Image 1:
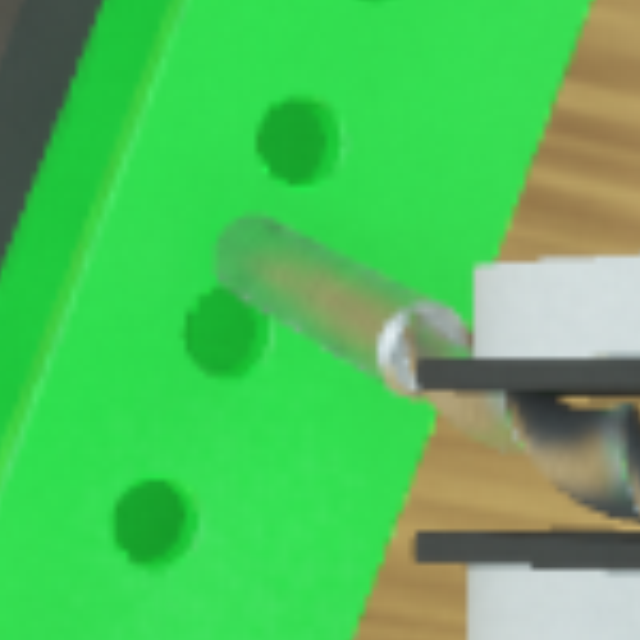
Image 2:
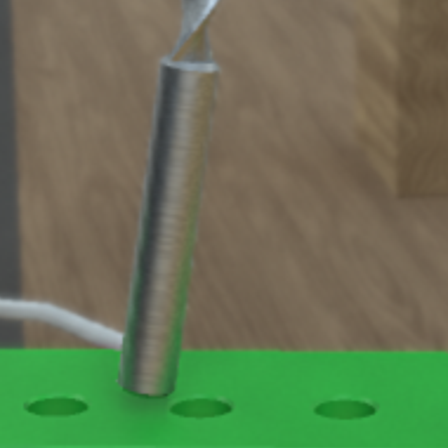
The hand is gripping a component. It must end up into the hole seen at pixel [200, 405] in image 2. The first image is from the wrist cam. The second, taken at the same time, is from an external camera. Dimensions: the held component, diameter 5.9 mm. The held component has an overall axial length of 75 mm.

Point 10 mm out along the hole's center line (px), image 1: (277, 339)
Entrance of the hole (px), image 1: (230, 332)
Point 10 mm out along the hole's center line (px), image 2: (199, 310)
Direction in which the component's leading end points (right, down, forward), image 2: [-0.13, 0.94, 0.32]
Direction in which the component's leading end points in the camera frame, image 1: [-0.35, -0.26, 0.90]
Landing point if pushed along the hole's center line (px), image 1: (241, 254)
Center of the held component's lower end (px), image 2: (145, 390)

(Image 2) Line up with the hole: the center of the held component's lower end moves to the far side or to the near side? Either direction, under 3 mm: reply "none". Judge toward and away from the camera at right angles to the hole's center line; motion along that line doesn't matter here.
none

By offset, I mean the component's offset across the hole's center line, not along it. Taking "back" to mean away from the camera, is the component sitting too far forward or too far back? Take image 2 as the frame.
too far forward

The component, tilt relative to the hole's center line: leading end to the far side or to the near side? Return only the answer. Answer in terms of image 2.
Near side

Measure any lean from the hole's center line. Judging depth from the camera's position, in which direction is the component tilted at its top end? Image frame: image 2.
Away from the camera's position
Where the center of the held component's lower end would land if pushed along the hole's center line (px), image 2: (146, 409)
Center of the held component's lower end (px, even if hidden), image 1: (250, 254)
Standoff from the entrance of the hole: 2.1 mm

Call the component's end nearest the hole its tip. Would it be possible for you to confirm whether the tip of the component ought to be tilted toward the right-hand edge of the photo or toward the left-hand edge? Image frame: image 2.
It ought to be tilted toward the right-hand edge.
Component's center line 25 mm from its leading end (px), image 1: (376, 324)
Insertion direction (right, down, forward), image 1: [-0.37, -0.11, 0.92]

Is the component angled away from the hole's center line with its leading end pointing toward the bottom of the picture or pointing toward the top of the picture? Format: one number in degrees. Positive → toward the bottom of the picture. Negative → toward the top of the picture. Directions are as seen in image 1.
-8.7

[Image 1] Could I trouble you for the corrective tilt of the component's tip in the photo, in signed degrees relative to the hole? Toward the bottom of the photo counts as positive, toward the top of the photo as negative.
+8.7°
